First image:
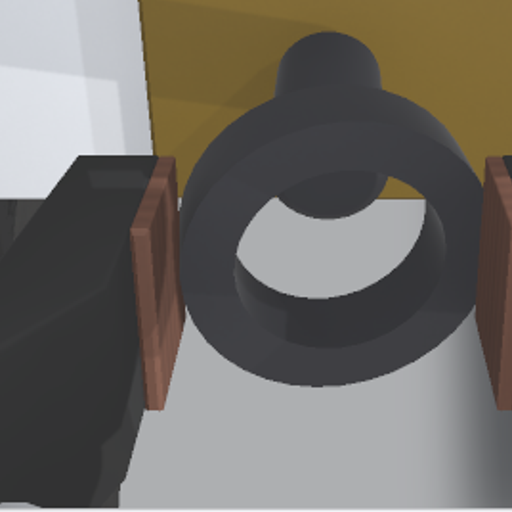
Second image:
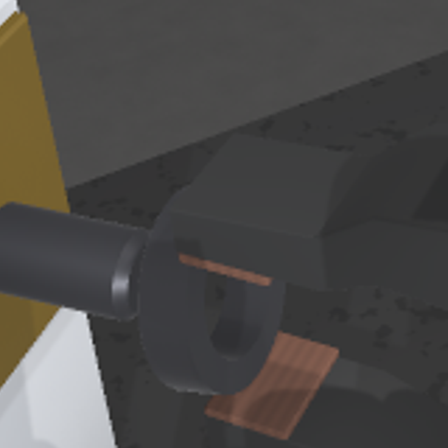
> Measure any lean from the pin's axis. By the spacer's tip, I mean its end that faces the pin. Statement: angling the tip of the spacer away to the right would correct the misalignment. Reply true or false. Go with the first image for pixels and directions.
true
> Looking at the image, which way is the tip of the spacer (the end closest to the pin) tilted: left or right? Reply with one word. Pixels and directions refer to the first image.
left
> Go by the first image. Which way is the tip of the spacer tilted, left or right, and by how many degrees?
Left, 10 degrees
